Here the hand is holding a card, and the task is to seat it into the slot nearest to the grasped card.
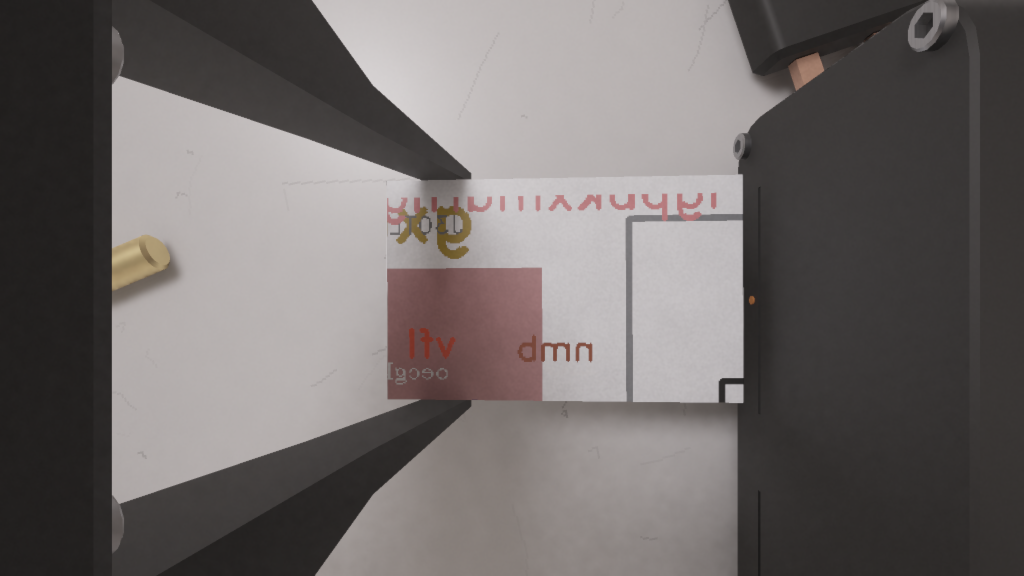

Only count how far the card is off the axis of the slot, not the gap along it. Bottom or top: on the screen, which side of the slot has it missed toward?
top
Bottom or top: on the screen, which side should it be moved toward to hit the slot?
bottom
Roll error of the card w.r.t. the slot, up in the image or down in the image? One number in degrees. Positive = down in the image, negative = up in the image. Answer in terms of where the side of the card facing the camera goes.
0
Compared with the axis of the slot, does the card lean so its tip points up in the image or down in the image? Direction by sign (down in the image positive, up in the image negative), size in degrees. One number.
0
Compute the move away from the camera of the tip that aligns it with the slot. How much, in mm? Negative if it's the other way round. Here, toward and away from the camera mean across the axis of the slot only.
1.1
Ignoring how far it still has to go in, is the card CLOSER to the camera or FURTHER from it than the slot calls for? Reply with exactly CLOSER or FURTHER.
CLOSER
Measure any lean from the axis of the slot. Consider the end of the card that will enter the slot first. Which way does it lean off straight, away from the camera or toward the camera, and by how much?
Toward the camera, 3°
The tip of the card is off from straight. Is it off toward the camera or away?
toward
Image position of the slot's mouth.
(759, 300)
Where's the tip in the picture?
(742, 288)
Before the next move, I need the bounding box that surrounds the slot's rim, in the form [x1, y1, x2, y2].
[758, 191, 760, 409]
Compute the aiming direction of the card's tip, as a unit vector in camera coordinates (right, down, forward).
[1.00, 0.00, -0.06]
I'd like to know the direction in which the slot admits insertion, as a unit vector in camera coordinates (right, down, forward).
[1.00, 0.00, -0.01]
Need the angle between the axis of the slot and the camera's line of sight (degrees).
65
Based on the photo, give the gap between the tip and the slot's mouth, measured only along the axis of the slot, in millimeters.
4.3
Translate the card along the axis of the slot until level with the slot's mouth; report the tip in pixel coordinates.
(761, 288)
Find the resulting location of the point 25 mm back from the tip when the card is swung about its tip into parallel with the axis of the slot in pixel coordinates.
(637, 288)
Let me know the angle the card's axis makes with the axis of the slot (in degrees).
3
